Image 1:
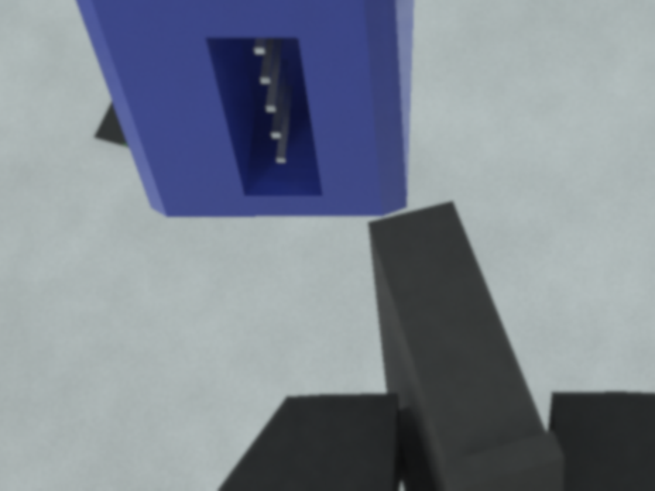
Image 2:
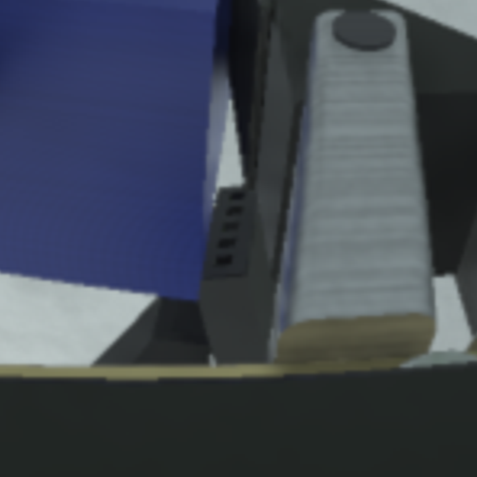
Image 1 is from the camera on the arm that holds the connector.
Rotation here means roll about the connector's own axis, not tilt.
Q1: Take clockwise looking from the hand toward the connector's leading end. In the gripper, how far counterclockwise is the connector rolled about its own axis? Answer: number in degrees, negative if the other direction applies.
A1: 2.1
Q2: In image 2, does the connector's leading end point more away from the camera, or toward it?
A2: Toward
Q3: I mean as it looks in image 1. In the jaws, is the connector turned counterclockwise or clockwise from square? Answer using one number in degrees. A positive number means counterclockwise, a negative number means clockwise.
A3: 2.1
